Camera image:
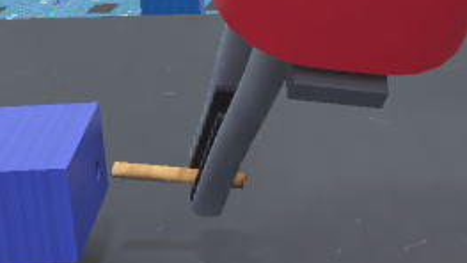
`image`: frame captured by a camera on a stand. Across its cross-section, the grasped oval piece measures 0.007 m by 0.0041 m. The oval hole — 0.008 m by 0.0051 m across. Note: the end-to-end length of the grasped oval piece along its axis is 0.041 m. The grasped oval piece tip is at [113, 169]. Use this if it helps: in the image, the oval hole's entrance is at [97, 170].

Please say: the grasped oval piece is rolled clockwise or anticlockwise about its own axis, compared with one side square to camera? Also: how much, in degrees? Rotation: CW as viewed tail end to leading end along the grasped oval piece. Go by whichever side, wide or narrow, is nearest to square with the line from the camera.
Unclear from this view: probably between 9 degrees anticlockwise and 45 degrees anticlockwise. A closer look or another angle would help.
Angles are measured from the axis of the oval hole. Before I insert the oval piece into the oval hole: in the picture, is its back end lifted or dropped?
Dropped
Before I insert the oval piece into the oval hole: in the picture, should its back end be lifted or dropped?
Lifted
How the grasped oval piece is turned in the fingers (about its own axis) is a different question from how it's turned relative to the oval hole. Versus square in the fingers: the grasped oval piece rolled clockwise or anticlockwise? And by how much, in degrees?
Unclear from this view: probably between 58 degrees clockwise and 22 degrees clockwise. A closer look or another angle would help.
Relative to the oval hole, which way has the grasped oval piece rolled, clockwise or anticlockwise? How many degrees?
Unclear from this view: probably between 24 degrees clockwise and 13 degrees anticlockwise. A closer look or another angle would help.
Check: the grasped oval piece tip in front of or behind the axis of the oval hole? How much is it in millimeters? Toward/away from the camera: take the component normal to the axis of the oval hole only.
Unclear from this view: probably between 7.0 mm in front and 7.0 mm behind. A closer look or another angle would help.
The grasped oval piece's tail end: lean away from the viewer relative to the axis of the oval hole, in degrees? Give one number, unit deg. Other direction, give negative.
-4
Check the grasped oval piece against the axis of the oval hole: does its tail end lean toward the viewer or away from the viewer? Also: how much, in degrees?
Toward, 4 degrees
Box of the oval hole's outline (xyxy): [95, 161, 99, 179]
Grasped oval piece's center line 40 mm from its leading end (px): [241, 180]
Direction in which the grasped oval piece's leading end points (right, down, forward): [-0.98, -0.10, 0.15]
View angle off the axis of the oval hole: 80 degrees
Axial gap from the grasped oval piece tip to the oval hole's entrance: 5.2 mm
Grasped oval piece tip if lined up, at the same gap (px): [114, 169]
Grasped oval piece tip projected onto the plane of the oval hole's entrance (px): [96, 170]
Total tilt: 8 degrees
